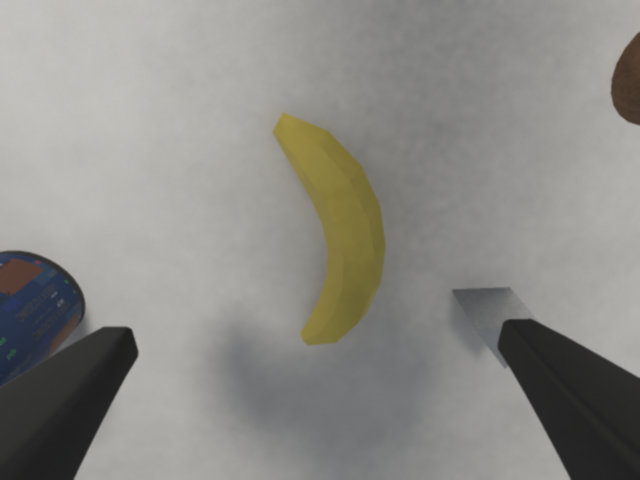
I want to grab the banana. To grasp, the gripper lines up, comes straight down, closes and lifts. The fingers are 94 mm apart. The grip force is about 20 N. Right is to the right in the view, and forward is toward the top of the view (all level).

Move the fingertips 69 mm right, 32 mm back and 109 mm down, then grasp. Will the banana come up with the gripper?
No

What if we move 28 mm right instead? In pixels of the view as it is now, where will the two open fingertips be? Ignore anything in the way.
(244, 339) and (607, 332)

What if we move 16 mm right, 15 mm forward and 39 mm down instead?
(222, 224) and (505, 220)

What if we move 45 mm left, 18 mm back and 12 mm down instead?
(17, 363) and (325, 357)

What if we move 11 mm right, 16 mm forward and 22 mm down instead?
(193, 245) and (514, 239)

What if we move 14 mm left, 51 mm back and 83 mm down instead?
(198, 308) and (380, 304)
